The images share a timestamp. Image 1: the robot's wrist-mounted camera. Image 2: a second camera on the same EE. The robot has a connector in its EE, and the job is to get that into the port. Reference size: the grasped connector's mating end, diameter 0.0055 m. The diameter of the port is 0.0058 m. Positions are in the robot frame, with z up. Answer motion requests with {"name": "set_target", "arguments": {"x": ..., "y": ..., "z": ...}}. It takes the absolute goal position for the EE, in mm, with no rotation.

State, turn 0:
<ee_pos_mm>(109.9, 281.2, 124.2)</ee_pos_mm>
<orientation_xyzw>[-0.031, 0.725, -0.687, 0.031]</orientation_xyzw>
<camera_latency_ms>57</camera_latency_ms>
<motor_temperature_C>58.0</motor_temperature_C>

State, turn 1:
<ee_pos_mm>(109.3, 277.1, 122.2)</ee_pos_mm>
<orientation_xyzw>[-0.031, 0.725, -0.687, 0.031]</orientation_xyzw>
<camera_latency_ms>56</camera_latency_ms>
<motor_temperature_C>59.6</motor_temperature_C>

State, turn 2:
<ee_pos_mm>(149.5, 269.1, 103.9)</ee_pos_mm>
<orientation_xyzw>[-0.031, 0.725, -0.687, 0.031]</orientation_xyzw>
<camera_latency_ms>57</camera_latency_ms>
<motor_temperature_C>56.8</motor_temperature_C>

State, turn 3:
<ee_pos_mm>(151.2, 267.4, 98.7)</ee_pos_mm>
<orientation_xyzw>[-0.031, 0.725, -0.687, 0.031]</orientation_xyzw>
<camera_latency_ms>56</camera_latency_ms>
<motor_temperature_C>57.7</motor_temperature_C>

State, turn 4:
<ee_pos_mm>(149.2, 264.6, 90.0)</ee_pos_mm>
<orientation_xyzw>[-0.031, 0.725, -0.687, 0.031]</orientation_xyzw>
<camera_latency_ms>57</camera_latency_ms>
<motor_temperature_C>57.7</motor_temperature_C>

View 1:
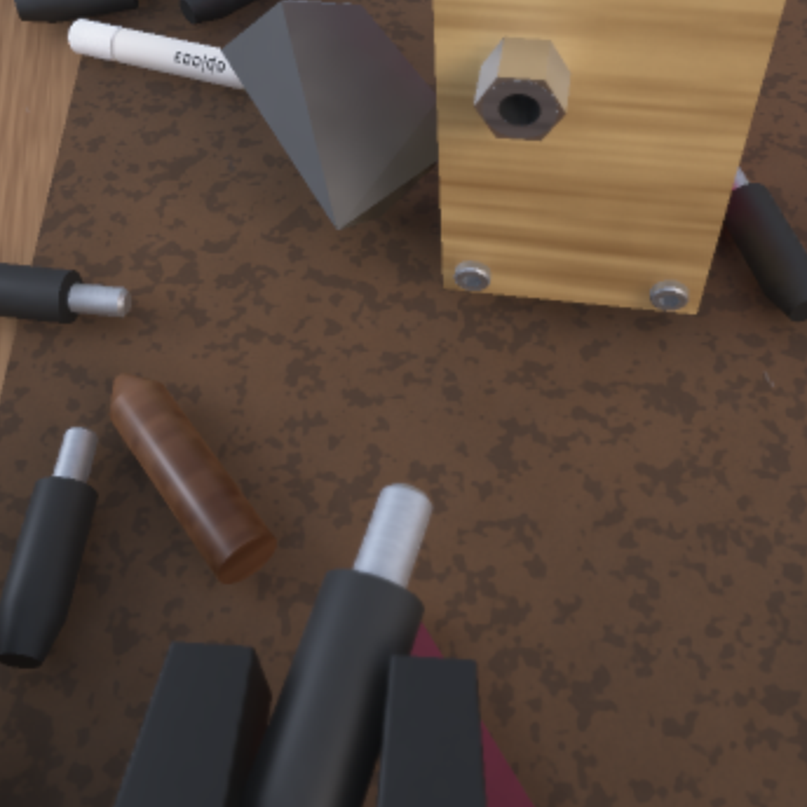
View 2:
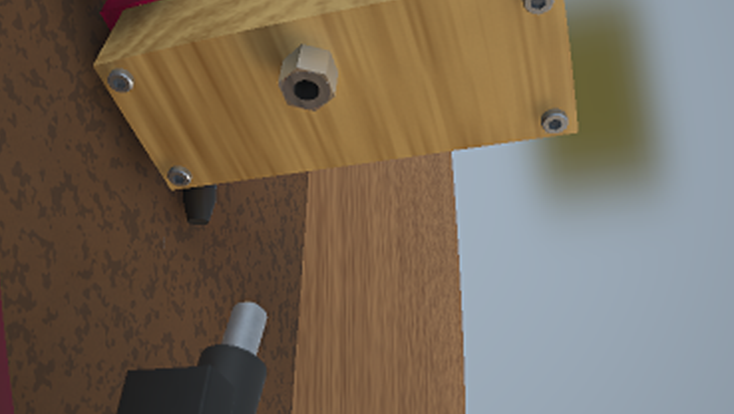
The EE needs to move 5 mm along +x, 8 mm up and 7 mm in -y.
{"name": "set_target", "arguments": {"x": 154.2, "y": 257.6, "z": 98.0}}
